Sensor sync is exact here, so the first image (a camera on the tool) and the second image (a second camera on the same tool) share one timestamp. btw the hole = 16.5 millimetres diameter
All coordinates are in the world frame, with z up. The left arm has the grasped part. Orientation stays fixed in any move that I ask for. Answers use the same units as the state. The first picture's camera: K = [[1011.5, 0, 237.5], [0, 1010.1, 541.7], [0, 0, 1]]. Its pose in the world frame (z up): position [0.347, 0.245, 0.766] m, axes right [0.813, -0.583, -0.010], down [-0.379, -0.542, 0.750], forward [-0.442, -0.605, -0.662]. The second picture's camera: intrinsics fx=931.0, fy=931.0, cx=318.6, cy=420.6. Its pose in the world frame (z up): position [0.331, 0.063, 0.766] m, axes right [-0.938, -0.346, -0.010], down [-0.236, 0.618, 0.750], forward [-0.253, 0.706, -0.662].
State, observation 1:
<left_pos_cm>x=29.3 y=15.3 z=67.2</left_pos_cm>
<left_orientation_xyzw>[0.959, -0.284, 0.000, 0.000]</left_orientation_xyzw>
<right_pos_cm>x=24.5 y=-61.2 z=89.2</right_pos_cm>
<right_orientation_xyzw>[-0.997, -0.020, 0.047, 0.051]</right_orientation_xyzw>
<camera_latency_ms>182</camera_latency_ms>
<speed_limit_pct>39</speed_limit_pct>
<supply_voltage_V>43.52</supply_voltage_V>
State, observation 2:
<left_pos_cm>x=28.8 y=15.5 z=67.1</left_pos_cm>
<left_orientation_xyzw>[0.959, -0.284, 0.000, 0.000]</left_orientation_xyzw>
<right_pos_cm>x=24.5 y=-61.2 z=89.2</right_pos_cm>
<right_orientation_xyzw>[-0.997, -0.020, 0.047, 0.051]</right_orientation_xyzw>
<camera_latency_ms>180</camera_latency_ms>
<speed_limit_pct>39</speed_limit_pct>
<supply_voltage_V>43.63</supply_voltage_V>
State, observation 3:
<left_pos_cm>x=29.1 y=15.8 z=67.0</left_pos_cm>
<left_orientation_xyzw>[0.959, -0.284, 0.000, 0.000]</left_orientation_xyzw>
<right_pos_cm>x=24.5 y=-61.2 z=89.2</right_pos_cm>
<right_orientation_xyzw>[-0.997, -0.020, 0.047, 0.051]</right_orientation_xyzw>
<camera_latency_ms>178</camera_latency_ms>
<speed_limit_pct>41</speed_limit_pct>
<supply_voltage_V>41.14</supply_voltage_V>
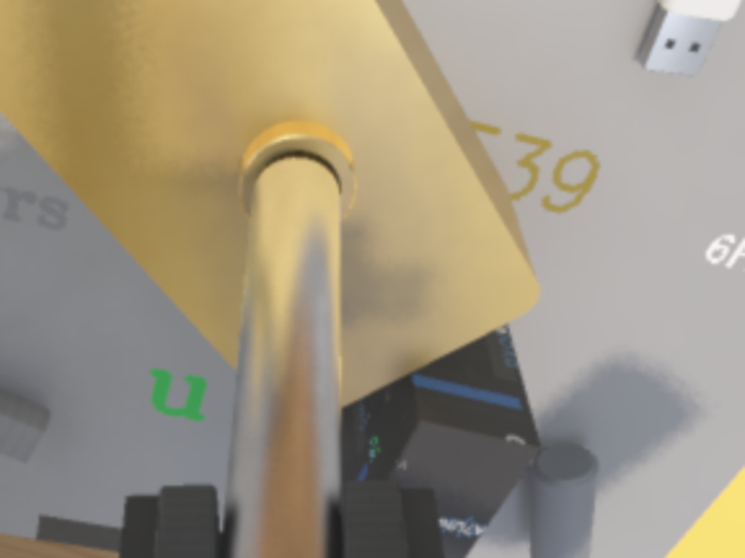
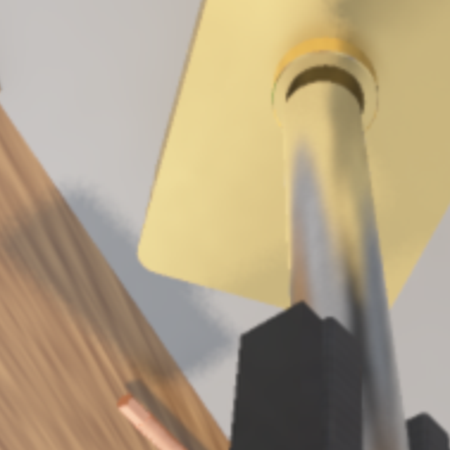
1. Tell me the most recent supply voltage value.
41.14 V
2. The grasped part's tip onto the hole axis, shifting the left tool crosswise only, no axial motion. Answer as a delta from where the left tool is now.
x=0.0 y=-0.1 z=0.0
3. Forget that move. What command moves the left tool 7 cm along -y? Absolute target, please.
x=29.1 y=8.8 z=67.0
